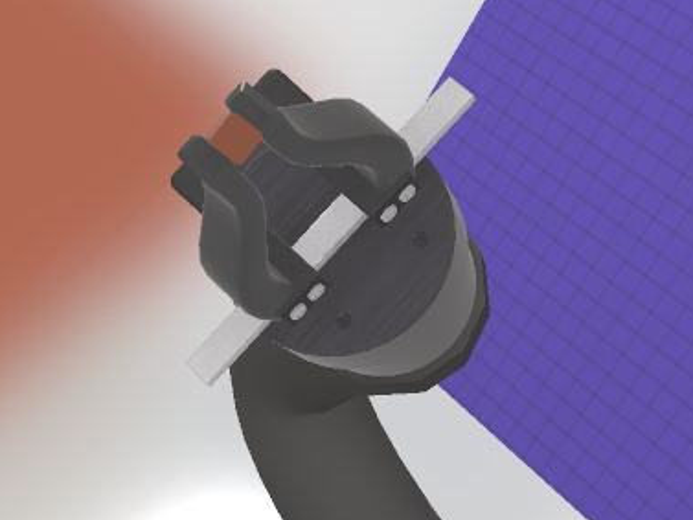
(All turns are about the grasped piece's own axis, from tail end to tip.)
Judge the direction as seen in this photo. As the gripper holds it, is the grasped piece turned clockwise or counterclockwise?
Counterclockwise
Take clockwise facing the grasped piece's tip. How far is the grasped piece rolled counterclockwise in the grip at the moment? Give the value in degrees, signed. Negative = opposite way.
5
